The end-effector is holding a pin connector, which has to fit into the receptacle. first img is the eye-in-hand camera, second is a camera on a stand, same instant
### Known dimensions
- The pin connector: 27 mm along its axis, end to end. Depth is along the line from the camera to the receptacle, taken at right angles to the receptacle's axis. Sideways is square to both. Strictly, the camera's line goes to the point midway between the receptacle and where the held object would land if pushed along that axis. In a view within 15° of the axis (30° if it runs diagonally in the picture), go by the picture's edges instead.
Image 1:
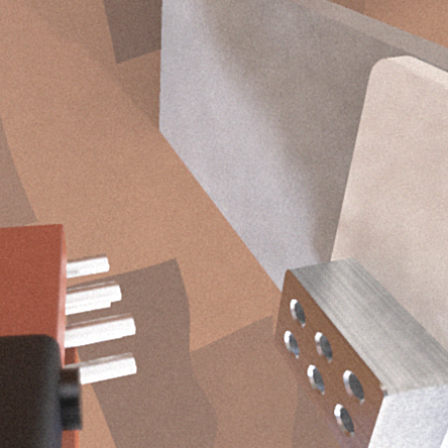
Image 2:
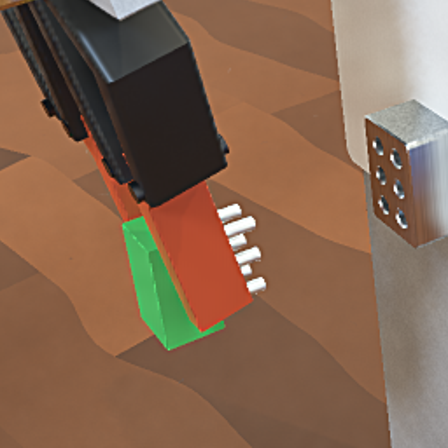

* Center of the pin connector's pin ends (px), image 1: (118, 309)
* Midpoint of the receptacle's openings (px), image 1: (319, 364)
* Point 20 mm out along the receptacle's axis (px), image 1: (209, 388)
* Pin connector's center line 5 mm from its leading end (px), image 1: (89, 314)
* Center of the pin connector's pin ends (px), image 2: (250, 246)
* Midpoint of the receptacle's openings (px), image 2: (389, 182)
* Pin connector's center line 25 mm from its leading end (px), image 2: (150, 284)
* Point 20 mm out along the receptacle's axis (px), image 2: (314, 209)
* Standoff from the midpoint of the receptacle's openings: 32 mm
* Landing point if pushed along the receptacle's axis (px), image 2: (370, 201)
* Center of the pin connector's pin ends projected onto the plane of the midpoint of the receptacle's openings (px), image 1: (295, 275)
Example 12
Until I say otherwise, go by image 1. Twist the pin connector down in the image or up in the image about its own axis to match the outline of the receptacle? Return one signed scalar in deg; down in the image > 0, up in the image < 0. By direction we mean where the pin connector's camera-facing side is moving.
4
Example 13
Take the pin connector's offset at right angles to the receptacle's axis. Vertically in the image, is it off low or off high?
High
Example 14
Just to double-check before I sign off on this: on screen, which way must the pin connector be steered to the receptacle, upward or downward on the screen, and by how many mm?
Downward, 15 mm
